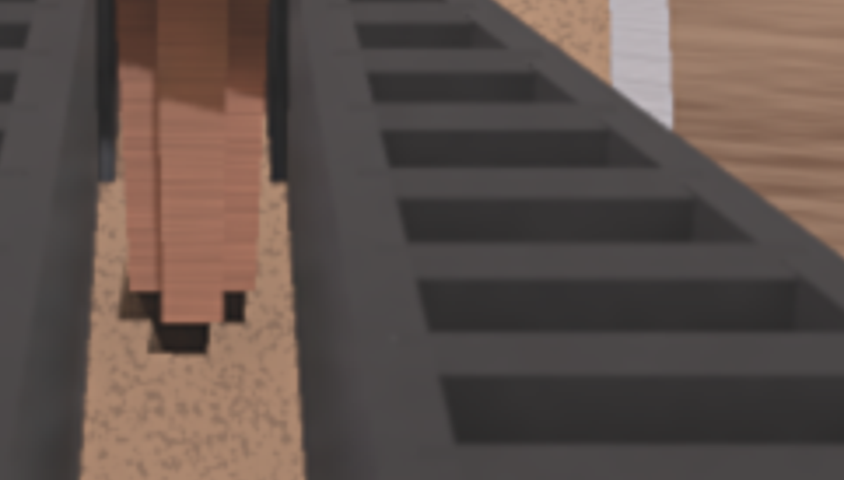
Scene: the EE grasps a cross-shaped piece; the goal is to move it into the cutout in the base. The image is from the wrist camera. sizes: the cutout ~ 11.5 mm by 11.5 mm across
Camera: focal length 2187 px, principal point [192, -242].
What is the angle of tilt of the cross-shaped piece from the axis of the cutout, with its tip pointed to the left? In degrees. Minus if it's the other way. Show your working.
Tip at [192, 264]
30 mm back along its center line: [192, 72]
If it were straight, that would be at [138, 116]
The difference has a component of 66.9 px to the right
At about 13.05 px/mm, that's 66.9 / 13.05 = 5.1 mm
Its back end leans asin(5.1 / 30) = 10° that way, so its tip points to the left
So: 10

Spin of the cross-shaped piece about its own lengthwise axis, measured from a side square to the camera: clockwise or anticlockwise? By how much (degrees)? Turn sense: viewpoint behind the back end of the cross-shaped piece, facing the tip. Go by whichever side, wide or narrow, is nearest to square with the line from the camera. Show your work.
Across its tip, its midline runs from [129, 264] to [255, 264]
Square to the camera, that would run from [129, 264] to [255, 264]
So it's rolled about 0°
So: 0°

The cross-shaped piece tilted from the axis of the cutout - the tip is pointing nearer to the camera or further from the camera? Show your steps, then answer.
Tip at [192, 264]
30 mm back along its center line: [192, 72]
If it were straight, that would be at [138, 116]
The difference has a component of 23.9 px further from the camera
At about 11.68 px/mm, that's 23.9 / 11.68 = 2.0 mm
Its back end leans asin(2.0 / 30) = 4° that way, so its tip points nearer to the camera
So: Nearer
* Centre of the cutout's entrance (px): [183, 292]
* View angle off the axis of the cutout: 23°
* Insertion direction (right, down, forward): [0.14, 0.57, 0.81]
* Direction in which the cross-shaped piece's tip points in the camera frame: [0.00, 0.67, 0.74]
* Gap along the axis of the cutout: 5.7 mm
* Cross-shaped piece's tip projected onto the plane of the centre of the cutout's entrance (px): [201, 288]
